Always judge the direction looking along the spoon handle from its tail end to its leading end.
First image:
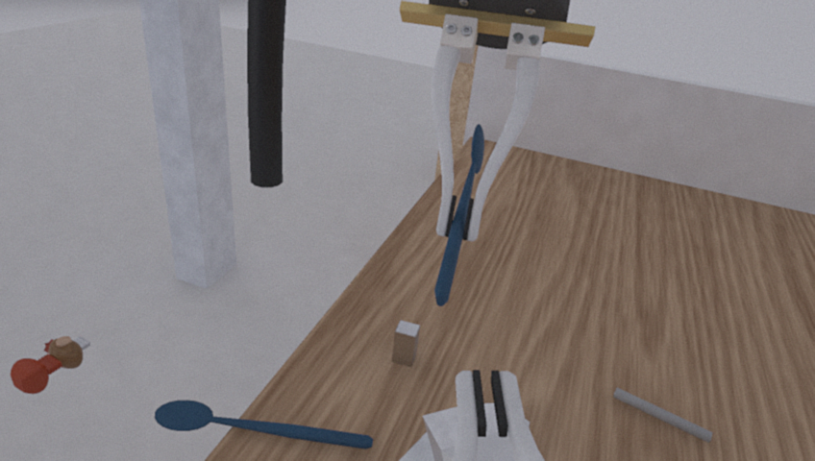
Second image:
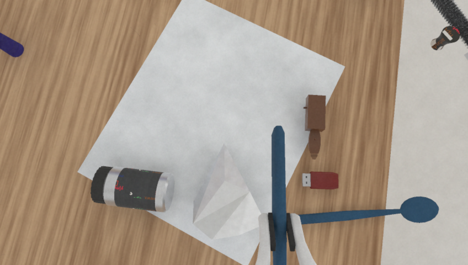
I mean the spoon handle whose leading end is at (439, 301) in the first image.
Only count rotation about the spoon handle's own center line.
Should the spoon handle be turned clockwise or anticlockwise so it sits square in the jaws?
anticlockwise
